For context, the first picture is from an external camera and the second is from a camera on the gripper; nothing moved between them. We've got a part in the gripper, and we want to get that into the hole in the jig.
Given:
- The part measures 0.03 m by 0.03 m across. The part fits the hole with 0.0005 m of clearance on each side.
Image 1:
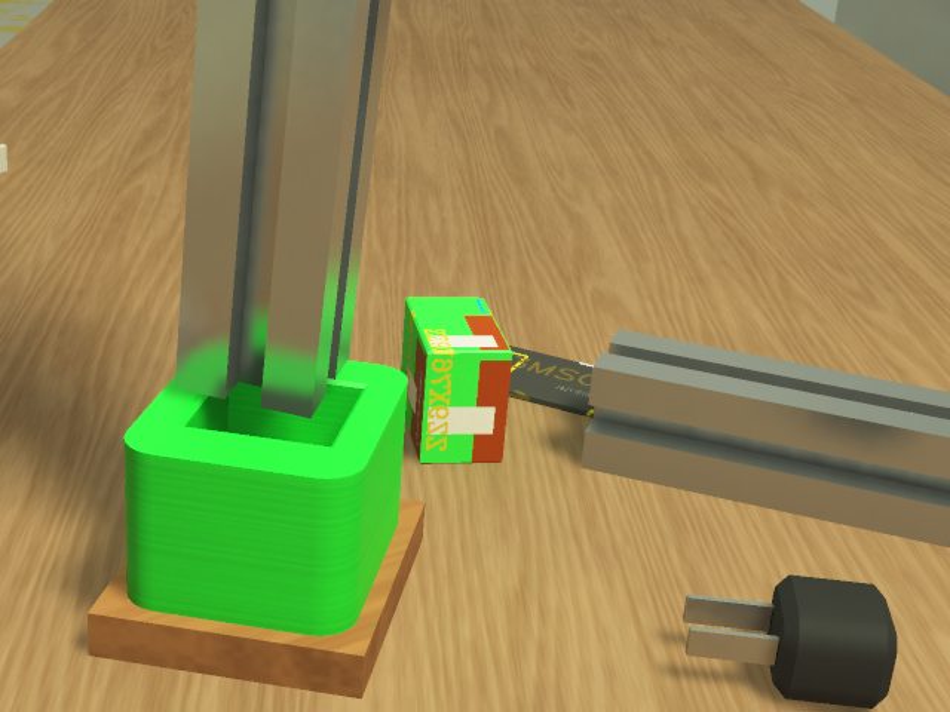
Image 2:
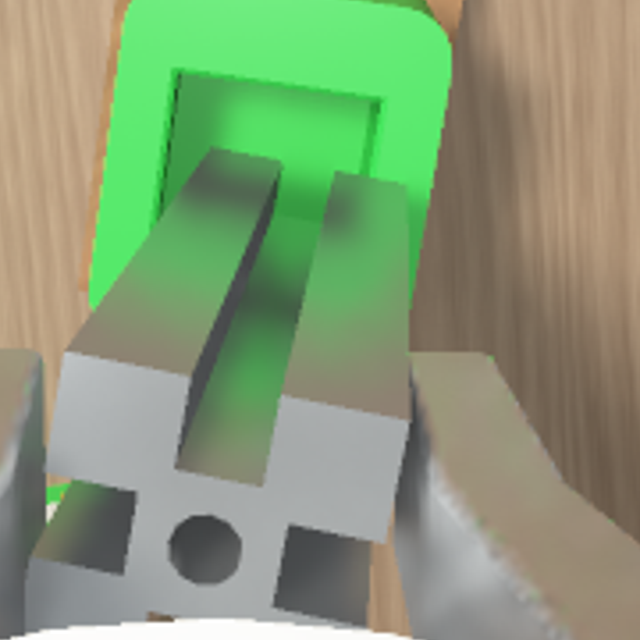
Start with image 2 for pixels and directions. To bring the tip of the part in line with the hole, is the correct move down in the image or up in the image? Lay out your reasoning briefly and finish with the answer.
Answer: Leading end at (290,260), hole at (264,187)
Gap along the axis ≈ 2.2 mm
Pushed straight in, it lands at (290,256)
Its miss has a component of 68.8 px down in the image
Scale that way ≈ 6.33 px/mm
Offset = 68.8 / 6.33 = 10.9 mm
Answer: Up
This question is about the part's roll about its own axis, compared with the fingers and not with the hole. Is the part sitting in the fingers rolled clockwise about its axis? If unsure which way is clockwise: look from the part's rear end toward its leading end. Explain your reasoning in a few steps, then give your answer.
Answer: Across its leading end, its midline runs from (194,241) to (388,279)
Square in the fingers, that would run from (193,258) to (390,263)
So it's rolled about 10° clockwise
Answer: Yes
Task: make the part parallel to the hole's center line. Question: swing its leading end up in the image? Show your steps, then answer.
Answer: Leading end at (290,260)
50 mm back along its center line: (266,342)
If it were straight, that would be at (293,370)
The difference has a component of 26.6 px up in the image
At about 7.58 px/mm, that's 26.6 / 7.58 = 3.5 mm
Its rear end leans asin(3.5 / 50) = 4° that way, so its leading end points down in the image
Answer: Yes
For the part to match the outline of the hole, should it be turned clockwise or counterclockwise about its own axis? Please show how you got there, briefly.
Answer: Across its leading end, its midline runs from (194,241) to (388,279)
Matched to the hole, that would run from (194,244) to (388,277)
So it's rolled about 2° clockwise
Answer: Counterclockwise
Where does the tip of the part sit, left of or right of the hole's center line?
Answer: Right
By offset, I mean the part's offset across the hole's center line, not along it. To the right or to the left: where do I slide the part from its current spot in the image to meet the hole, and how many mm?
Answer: To the left, 4.2 mm
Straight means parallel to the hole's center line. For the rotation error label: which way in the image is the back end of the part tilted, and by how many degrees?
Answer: Left, 4°
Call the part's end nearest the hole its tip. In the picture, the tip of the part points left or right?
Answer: right
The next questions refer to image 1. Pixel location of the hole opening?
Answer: (276,403)
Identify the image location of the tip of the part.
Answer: (264,372)
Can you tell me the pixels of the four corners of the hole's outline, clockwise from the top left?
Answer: (228,366), (363,385), (330,444), (182,424)
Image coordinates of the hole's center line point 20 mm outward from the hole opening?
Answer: (279,316)
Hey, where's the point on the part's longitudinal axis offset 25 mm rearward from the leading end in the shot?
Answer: (274,269)
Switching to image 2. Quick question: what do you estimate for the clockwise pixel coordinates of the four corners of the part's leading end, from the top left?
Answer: (211,146), (407,184), (369,373), (177,335)
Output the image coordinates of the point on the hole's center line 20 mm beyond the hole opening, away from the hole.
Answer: (263,221)
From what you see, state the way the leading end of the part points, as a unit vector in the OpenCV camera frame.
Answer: [0.12, -0.16, 0.98]
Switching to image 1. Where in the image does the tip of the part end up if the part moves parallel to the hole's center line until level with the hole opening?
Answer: (264,381)
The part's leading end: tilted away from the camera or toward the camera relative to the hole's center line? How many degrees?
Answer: 5 degrees away
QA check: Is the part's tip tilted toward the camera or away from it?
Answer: The tip is tilted 5° away from the camera.
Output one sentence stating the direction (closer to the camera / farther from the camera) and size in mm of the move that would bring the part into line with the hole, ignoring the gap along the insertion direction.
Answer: Move it 11.3 mm closer to the camera.
